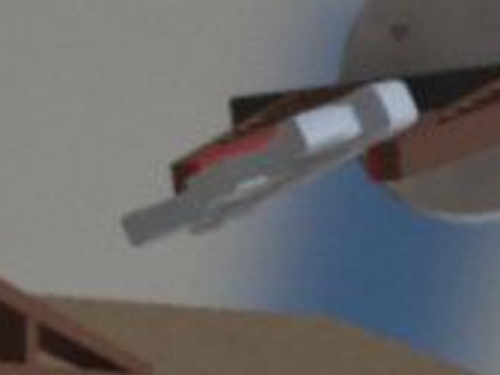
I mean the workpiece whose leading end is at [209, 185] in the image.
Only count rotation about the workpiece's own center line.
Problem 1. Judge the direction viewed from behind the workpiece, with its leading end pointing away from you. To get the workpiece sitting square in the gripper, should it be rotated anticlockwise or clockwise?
Anticlockwise
